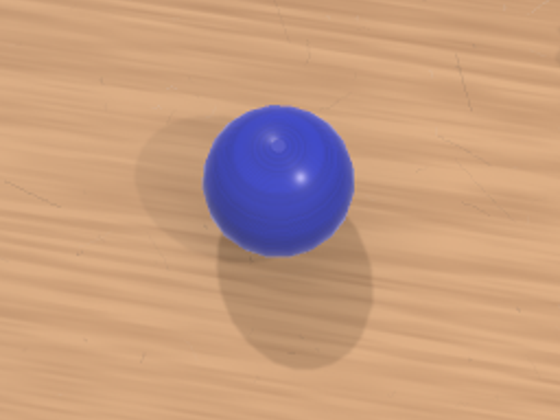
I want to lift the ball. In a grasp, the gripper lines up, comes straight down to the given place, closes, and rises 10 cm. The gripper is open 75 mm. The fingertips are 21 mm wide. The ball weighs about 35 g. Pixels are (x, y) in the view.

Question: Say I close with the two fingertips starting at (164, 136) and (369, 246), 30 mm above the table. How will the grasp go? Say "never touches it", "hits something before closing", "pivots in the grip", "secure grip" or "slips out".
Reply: secure grip
